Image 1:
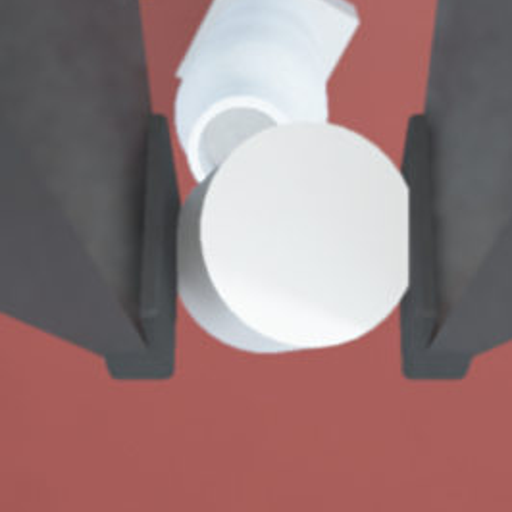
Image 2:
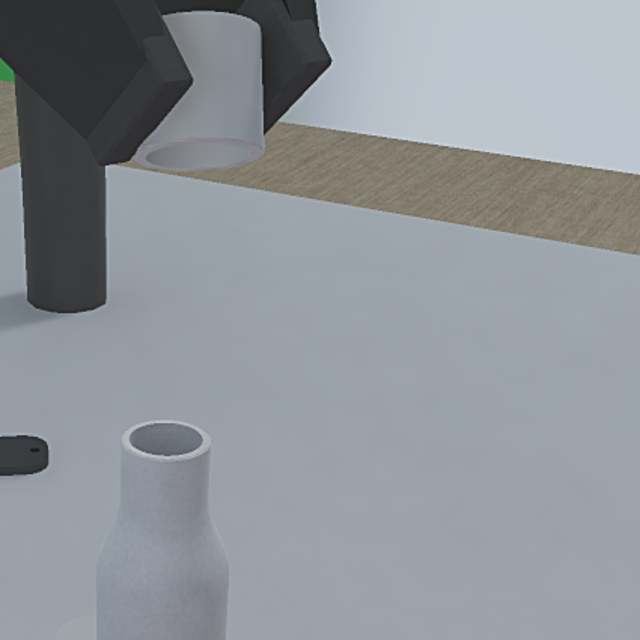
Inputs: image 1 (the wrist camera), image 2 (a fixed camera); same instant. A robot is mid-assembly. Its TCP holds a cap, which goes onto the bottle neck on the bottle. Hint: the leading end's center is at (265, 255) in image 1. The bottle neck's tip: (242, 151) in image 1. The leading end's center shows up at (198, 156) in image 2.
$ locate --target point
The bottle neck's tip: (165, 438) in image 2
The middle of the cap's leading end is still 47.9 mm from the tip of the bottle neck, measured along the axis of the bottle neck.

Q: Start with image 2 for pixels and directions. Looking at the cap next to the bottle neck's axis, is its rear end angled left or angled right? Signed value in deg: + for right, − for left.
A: -4
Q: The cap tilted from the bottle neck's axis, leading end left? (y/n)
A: No
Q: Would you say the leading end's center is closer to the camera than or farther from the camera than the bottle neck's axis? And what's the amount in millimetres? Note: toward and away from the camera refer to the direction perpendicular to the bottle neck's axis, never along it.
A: 3 mm farther
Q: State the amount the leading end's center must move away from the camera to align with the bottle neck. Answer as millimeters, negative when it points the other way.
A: -3
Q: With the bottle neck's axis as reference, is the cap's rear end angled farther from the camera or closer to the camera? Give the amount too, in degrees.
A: 28 deg farther
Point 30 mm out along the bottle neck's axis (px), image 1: (229, 207)
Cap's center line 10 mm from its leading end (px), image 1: (288, 244)
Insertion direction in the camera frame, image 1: [0.02, -0.38, 0.92]
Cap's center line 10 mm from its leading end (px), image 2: (196, 91)
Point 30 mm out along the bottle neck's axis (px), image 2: (170, 272)
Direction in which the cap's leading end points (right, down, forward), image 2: [0.03, 1.00, 0.06]
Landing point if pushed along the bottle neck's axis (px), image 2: (188, 432)
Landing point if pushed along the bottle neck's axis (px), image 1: (276, 155)
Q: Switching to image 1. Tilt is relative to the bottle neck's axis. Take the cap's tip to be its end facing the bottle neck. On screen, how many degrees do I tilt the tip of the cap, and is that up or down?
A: 23°, up
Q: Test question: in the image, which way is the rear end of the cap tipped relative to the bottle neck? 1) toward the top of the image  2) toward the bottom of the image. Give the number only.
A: 1
